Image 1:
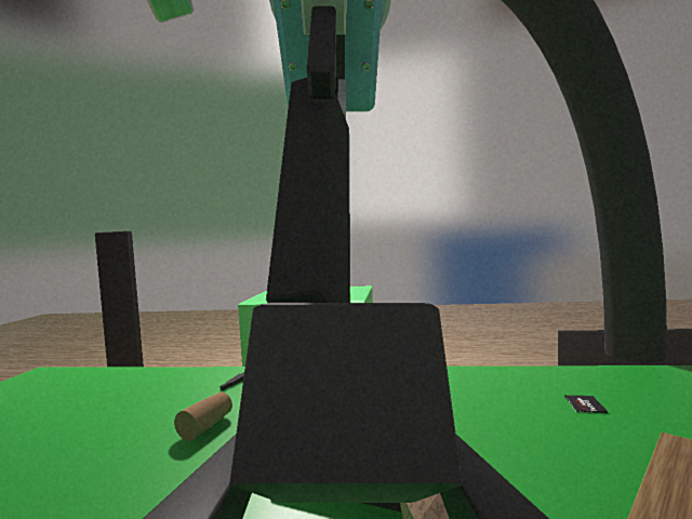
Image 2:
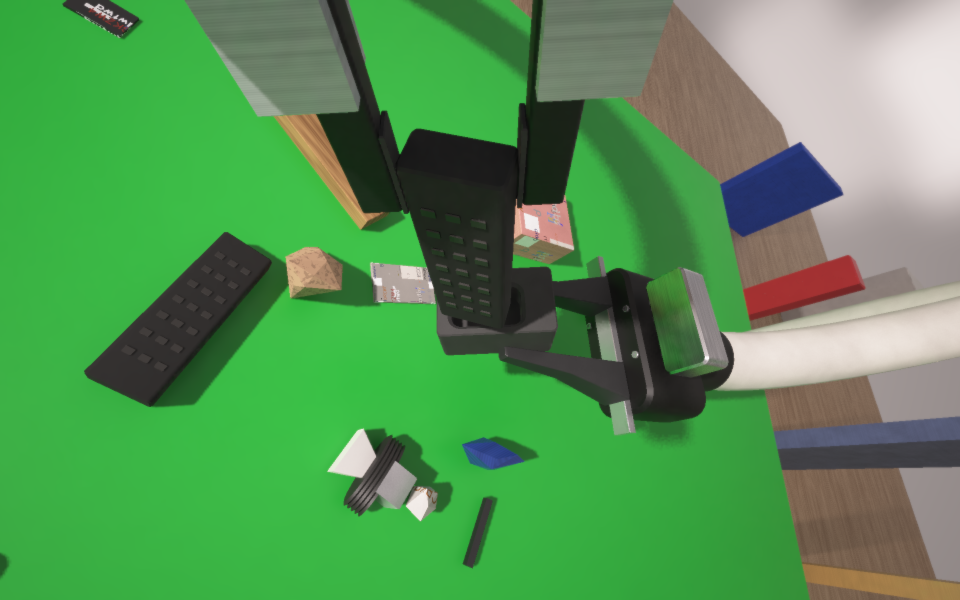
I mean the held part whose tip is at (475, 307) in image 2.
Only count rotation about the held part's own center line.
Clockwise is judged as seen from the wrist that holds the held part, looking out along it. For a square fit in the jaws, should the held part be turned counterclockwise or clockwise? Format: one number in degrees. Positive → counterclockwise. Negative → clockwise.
18

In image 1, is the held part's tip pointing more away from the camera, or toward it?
Toward

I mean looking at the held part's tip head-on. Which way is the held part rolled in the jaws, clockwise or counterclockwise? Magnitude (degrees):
Counterclockwise, 18°

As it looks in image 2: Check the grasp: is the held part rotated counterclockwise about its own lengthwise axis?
No
